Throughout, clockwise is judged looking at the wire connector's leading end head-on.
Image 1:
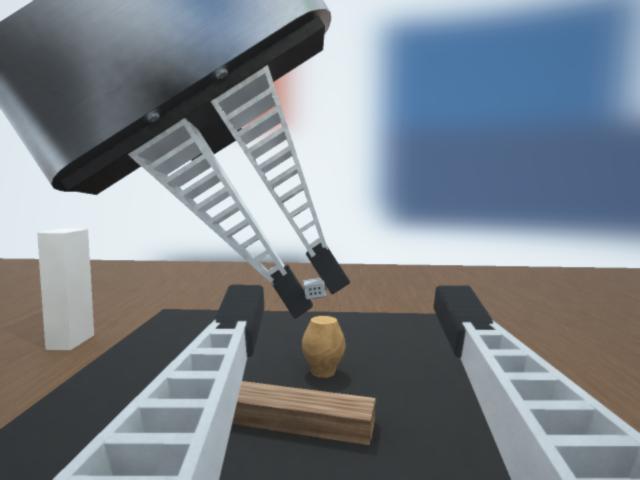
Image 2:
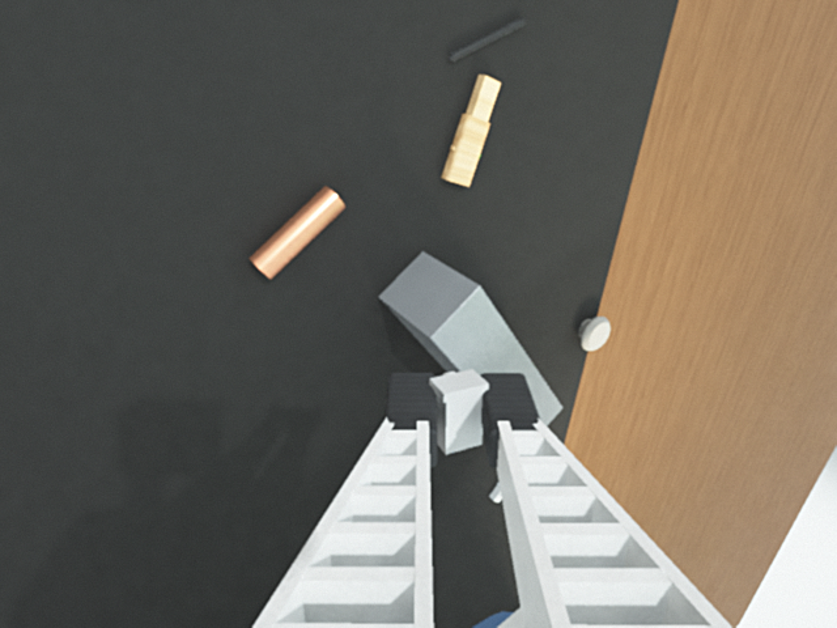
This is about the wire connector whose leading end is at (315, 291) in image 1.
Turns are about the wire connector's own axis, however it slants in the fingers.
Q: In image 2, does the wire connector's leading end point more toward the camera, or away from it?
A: away
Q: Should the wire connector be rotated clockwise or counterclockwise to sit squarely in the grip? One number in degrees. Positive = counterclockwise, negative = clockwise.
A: +24.4
